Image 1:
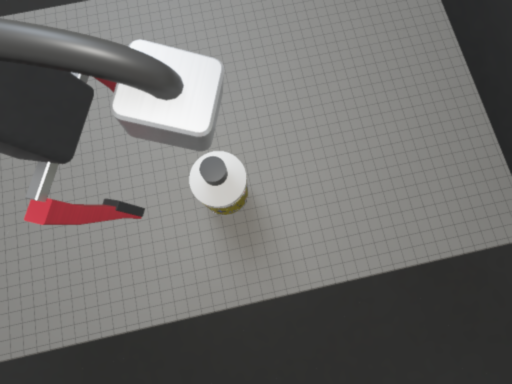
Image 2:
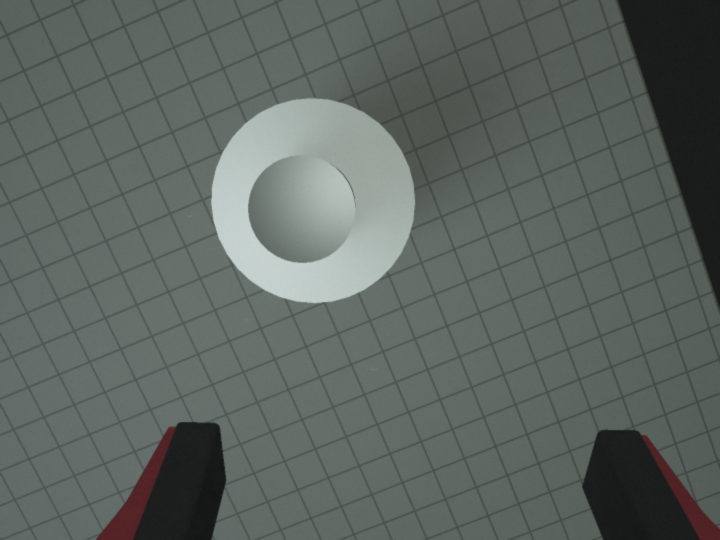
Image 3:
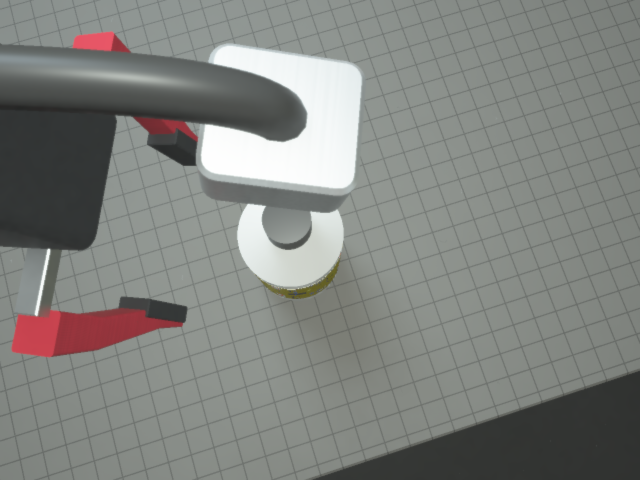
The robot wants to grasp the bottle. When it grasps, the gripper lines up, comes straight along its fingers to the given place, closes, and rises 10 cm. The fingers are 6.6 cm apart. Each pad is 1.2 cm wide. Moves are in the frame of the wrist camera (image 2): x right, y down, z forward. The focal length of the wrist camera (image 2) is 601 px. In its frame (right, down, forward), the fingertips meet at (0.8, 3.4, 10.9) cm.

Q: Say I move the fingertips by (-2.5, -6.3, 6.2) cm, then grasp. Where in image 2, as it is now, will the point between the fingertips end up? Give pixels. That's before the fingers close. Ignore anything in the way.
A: (302, 165)

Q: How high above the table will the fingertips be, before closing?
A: 12.5 cm

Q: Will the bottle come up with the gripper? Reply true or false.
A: true

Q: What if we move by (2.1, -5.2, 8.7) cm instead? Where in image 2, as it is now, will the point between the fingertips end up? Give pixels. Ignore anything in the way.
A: (451, 213)

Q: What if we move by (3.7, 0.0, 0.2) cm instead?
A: (606, 452)

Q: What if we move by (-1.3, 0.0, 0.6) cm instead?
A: (336, 446)

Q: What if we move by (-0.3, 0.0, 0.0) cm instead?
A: (392, 455)

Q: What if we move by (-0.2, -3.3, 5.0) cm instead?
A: (383, 270)
